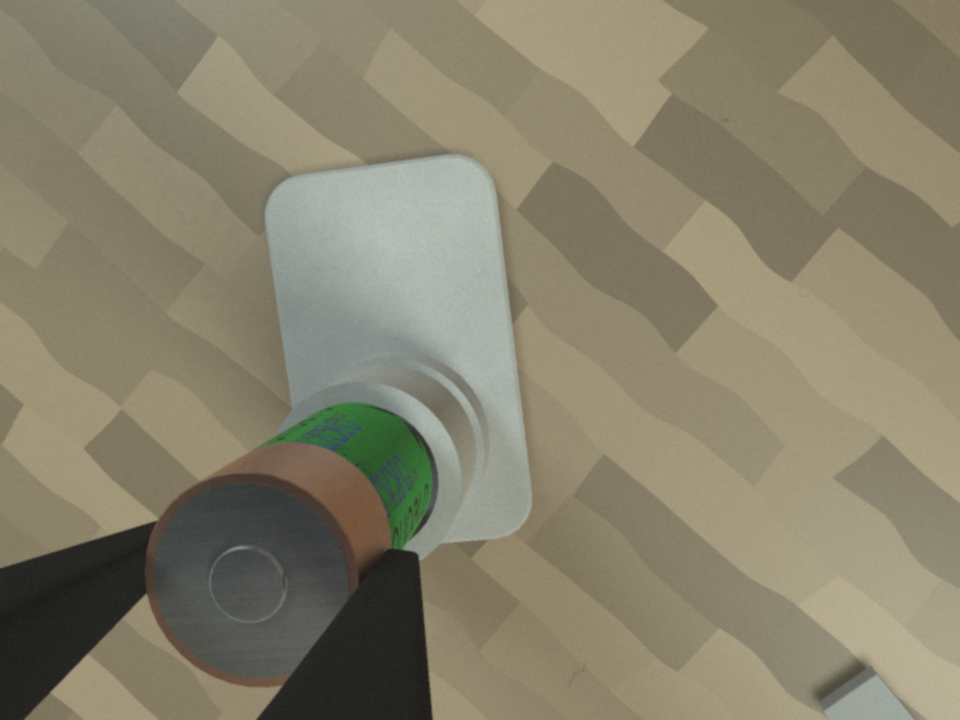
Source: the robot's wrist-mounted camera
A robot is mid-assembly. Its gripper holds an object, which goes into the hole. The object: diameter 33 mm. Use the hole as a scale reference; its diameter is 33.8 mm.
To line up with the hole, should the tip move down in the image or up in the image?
Down
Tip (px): (356, 478)
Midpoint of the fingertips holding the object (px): (289, 546)
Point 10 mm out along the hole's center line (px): (351, 492)
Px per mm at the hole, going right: 4.4
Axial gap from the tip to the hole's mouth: 6.7 mm
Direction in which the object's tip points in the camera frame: [0.12, -0.12, 0.99]
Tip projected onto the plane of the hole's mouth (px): (363, 470)
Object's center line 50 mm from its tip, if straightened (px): (278, 557)
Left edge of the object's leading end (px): (281, 475)
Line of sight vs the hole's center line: 20°
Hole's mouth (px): (363, 480)
